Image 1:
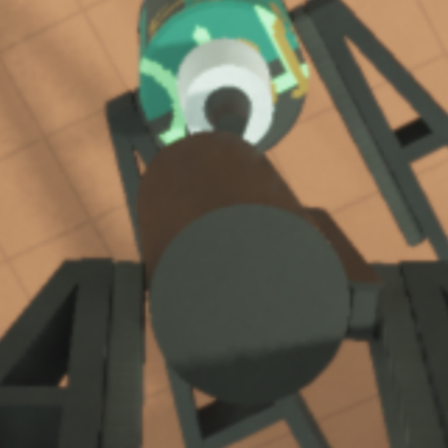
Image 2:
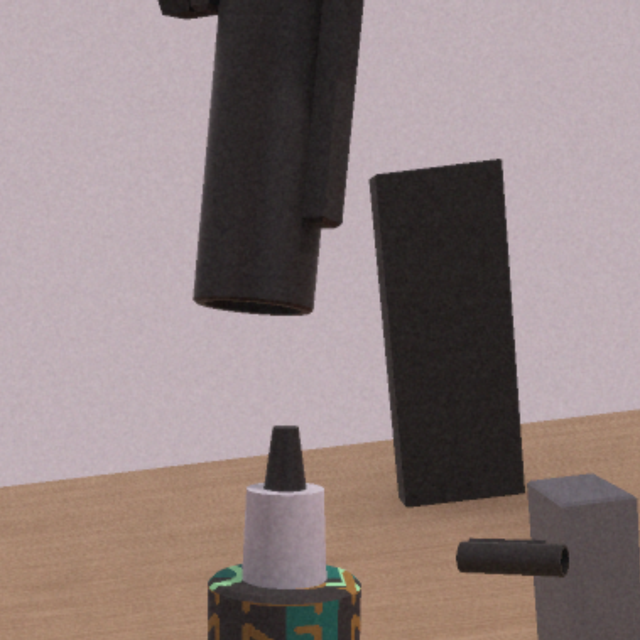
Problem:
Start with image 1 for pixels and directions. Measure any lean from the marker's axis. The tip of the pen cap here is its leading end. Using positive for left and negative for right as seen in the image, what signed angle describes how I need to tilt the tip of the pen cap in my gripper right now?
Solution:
-3°
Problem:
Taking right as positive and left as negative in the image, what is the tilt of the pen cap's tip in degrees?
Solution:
-3°
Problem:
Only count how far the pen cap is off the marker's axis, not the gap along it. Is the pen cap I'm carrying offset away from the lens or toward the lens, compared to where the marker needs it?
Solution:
It's offset away from the lens.
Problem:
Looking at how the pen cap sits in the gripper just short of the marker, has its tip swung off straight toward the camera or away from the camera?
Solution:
Its tip has swung 8° away from the camera.
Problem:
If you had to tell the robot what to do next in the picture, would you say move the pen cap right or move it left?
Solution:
I'd say move it right.
